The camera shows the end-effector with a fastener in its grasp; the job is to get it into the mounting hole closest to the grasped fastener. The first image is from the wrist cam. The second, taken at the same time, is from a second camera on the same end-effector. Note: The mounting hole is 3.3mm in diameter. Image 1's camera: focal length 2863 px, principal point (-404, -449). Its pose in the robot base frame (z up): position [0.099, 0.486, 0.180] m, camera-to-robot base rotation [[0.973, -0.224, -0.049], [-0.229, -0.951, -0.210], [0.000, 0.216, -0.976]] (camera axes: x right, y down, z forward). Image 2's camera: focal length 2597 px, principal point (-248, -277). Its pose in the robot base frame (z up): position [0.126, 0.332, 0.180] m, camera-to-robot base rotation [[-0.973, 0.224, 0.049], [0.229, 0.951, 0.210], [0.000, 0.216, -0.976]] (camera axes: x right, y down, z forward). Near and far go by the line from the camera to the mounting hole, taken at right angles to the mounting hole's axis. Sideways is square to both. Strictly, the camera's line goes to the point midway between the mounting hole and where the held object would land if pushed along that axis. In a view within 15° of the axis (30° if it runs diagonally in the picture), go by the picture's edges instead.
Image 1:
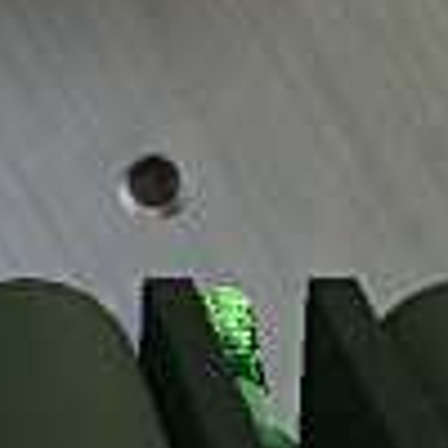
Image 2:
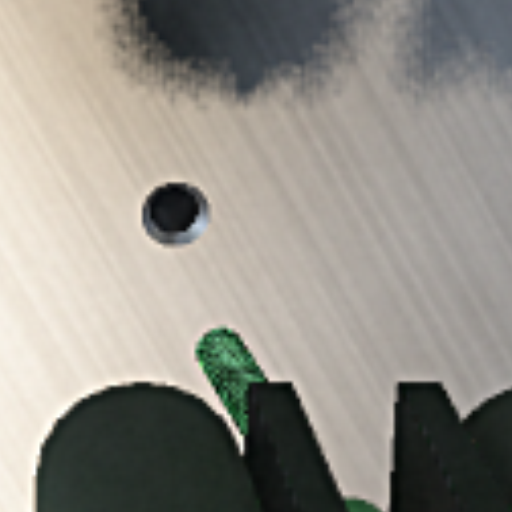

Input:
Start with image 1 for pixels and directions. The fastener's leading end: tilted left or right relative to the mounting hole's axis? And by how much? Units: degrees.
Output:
right, 6°
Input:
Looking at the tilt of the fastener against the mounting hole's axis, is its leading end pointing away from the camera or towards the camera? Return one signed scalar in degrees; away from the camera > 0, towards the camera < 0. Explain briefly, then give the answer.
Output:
Leading end at (223, 311)
10 mm back along its center line: (236, 390)
If it were straight, that would be at (265, 405)
The difference has a component of 23.3 px towards the camera
At about 17.82 px/mm, that's 23.3 / 17.82 = 1.3 mm
Its tail end leans asin(1.3 / 10) = 7° that way, so its leading end points away from the camera
Answer: 7
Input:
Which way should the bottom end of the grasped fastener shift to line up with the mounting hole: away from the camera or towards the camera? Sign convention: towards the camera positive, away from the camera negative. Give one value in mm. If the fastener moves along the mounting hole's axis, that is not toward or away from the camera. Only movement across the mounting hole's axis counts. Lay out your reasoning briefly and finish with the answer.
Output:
Image 1: leading end at (223, 311), mounting hole at (155, 186)
Image 2: leading end at (218, 348), mounting hole at (175, 214)
Let g be the gap along the axis, d the offset away from image 1's camera, and s the offset to the right in image 1
s ≈ 0.6 mm
In image 1 it looks 7.4 mm out along the axis: 0.45 g + 0.89 d = 7.4
In image 2 it looks 8.2 mm out along the axis: 0.42 g - 0.91 d + 0.04 s = 8.2
Solving: g = 17.9 mm, d = -0.7 mm
Answer: -0.7
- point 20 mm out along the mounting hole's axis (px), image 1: (226, 347)
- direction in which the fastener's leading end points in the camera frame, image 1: [0.15, -0.14, 0.98]
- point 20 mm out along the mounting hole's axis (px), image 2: (229, 350)
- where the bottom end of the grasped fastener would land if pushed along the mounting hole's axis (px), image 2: (171, 227)
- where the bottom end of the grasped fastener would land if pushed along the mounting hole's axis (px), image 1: (160, 172)
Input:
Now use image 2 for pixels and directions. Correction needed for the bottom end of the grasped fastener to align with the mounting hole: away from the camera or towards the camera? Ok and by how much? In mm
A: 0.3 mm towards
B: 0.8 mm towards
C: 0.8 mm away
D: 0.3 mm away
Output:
B
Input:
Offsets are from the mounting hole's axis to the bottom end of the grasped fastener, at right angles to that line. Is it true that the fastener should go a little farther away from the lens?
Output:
No
